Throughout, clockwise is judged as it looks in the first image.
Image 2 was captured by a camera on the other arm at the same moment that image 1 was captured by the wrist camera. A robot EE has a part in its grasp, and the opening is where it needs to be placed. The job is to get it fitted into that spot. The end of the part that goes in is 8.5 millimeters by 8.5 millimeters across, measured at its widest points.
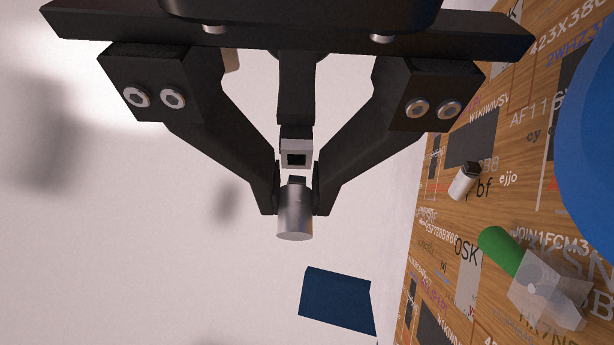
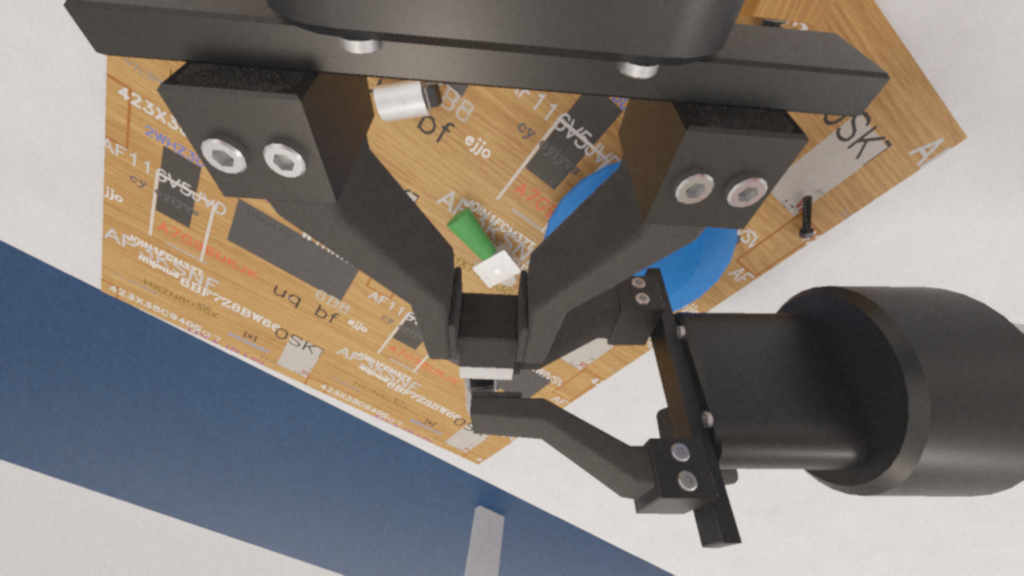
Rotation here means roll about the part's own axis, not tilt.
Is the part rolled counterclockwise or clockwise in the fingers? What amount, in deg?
Clockwise, 10°
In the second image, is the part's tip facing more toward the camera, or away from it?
Toward
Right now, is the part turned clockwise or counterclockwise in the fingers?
Clockwise
